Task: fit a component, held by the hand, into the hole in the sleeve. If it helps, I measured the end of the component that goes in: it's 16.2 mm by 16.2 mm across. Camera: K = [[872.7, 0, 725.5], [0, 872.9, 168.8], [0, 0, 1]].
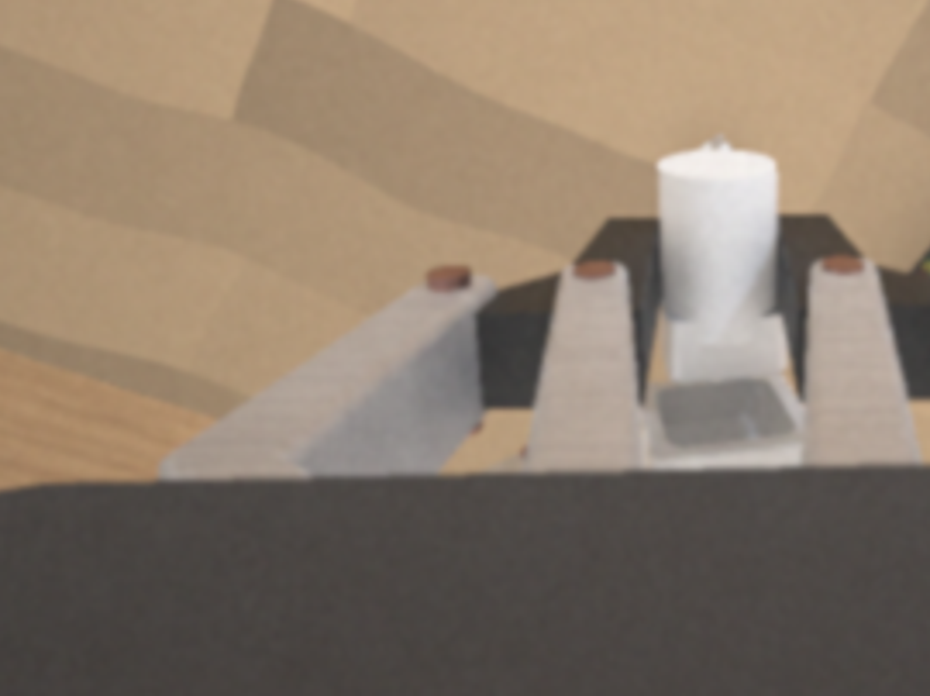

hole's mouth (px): (722, 410)
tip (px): (720, 356)
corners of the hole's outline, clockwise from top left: (651, 389), (766, 376), (801, 432), (669, 449)
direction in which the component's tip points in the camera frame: [0.02, 0.98, 0.20]
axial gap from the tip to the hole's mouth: 5.6 mm
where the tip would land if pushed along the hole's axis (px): (721, 393)
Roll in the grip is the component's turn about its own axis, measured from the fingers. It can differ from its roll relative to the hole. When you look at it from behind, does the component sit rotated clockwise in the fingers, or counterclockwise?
counterclockwise
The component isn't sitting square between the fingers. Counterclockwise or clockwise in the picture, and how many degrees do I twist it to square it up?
Clockwise, 8°
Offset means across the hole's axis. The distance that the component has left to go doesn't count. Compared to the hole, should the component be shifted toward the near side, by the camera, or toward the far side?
Toward the near side, 5.1 mm.
